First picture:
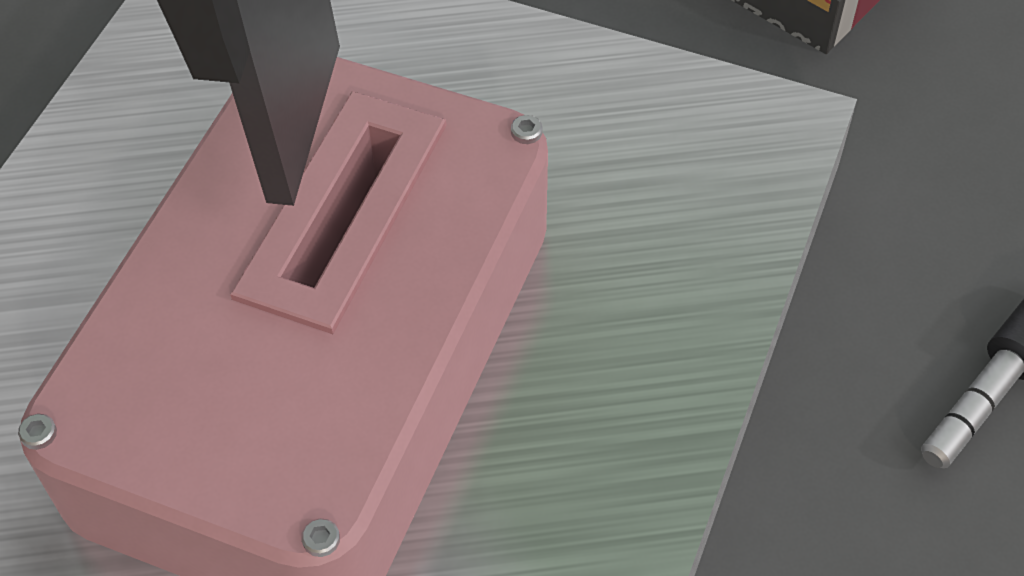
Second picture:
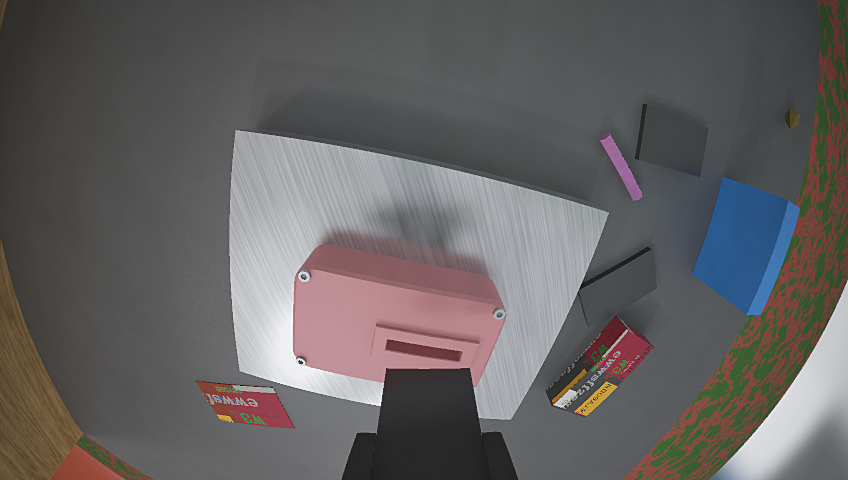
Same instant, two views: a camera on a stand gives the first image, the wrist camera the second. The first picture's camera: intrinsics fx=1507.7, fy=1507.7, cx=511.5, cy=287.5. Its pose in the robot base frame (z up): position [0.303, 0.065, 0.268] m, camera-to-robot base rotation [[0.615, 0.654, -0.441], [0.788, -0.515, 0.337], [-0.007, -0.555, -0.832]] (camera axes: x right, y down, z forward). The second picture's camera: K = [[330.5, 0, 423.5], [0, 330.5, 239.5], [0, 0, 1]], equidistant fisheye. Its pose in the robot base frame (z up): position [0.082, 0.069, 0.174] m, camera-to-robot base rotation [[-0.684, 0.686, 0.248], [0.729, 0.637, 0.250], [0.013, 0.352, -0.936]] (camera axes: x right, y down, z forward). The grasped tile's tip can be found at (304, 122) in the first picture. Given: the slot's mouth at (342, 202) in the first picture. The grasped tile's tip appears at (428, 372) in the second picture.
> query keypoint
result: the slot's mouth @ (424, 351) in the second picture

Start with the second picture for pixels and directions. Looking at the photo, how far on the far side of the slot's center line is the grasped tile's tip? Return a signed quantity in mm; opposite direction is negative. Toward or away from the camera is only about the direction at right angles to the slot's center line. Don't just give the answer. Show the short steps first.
The second picture: tip at (428, 372), slot at (424, 351)
The first picture: tip at (304, 122), slot at (342, 202)
Let g be the gap along the axis, d the offset away from the second picture's camera, and s the offset to the right in the second picture
s ≈ 1.3 mm
In the second picture it looks 9.1 mm out along the axis: 0.64 g + 0.77 d - 0.01 s = 9.1
In the first picture it looks 14.2 mm out along the axis: 0.61 g - 0.25 d + 0.75 s = 14.2
Solving: g = 19.8 mm, d = -4.6 mm
Answer: -4.6

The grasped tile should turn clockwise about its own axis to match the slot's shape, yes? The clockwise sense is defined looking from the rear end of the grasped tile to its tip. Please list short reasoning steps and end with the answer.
Across its tip, its midline runs from (386, 372) to (469, 371)
Matched to the slot, that would run from (386, 365) to (467, 378)
So it's rolled about 13° counterclockwise
Answer: yes

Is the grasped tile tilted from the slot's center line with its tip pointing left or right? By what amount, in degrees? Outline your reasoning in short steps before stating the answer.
Tip at (428, 372)
50 mm back along its center line: (429, 473)
If it were straight, that would be at (431, 476)
The difference has a component of 2.0 px left
At about 3.26 px/mm, that's 2.0 / 3.26 = 0.6 mm
Its rear end leans asin(0.6 / 50) = 1° that way, so its tip points right
Answer: right, 1 degree

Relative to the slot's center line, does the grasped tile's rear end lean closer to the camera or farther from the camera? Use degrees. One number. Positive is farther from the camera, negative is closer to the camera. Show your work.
Tip at (428, 372)
50 mm back along its center line: (429, 473)
If it were straight, that would be at (431, 476)
The difference has a component of 2.8 px closer to the camera
At about 1.43 px/mm, that's 2.8 / 1.43 = 2.0 mm
Its rear end leans asin(2.0 / 50) = 2° that way, so its tip points farther from the camera
Answer: -2

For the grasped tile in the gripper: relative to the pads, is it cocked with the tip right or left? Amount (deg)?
0 degrees

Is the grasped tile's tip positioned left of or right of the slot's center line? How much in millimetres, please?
right, 1.3 mm

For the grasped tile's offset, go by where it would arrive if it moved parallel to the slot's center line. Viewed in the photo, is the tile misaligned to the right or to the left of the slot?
Right
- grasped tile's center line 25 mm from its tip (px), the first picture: (278, 20)
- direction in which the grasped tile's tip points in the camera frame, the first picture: [0.05, 0.55, 0.84]
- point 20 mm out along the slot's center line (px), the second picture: (425, 380)
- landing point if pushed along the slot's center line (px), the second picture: (427, 343)
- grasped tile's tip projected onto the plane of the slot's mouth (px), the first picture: (317, 193)

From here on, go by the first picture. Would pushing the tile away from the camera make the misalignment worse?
Yes

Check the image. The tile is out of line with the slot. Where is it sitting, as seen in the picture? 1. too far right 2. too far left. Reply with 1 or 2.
2
